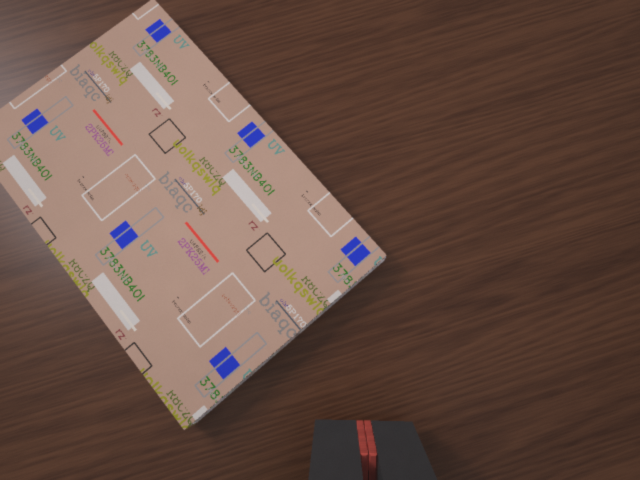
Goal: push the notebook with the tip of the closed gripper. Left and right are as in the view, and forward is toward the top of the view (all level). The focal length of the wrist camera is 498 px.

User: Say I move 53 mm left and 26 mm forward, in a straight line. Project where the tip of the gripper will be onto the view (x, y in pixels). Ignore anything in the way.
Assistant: (207, 374)

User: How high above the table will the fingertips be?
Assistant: 6 mm

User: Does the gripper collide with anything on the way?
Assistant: Yes.
